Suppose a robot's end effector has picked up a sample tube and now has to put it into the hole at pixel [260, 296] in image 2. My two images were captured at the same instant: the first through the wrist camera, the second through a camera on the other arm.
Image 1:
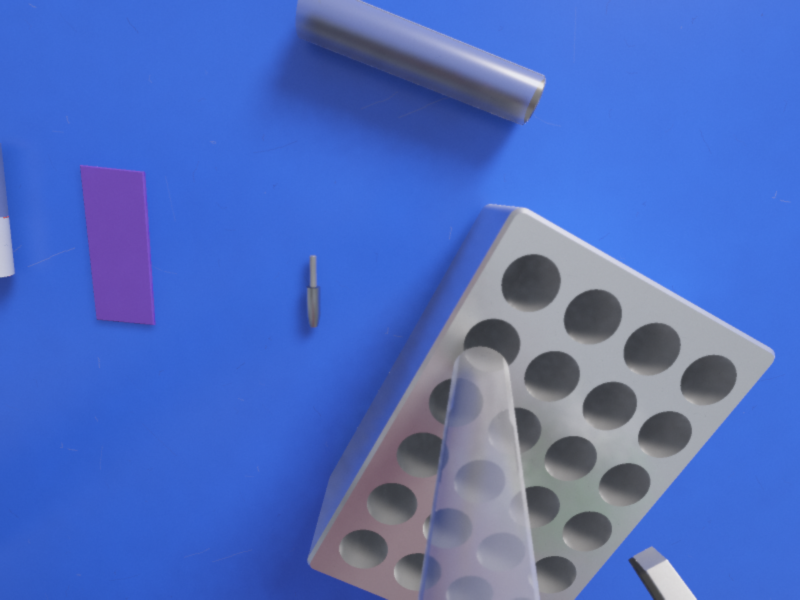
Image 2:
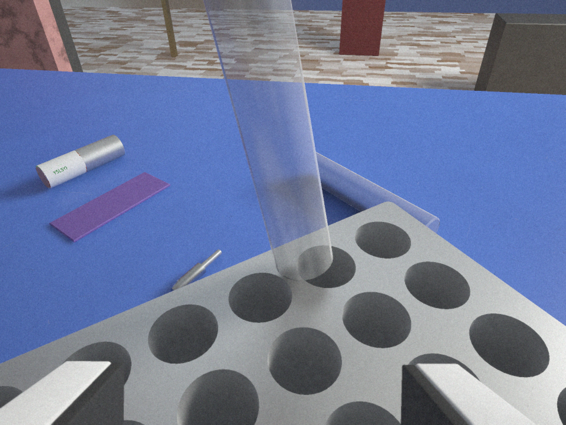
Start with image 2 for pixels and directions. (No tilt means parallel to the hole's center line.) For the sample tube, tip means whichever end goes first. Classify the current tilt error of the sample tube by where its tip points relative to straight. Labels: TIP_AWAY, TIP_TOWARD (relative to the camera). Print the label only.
TIP_TOWARD
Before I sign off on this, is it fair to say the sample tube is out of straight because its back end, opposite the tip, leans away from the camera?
Yes
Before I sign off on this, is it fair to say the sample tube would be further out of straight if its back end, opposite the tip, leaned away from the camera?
Yes
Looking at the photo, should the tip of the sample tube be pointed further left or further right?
It should be pointed further left.
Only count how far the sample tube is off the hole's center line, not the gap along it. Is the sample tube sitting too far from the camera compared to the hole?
Yes
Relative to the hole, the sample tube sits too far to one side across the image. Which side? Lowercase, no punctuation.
right
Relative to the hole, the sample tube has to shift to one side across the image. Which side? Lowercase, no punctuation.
left
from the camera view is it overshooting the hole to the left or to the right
to the right
